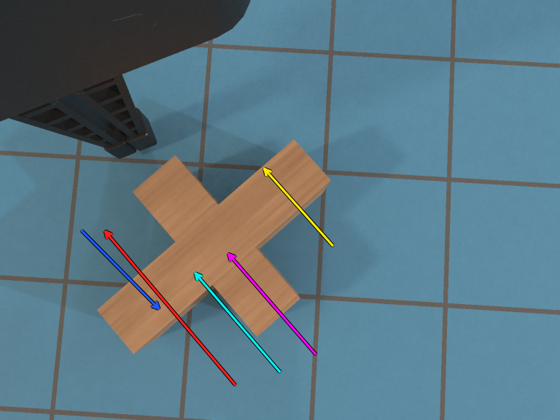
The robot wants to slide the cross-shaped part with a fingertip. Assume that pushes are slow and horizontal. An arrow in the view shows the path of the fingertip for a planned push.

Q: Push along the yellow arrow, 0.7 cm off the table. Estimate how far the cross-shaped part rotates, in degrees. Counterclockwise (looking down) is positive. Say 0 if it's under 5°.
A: 34
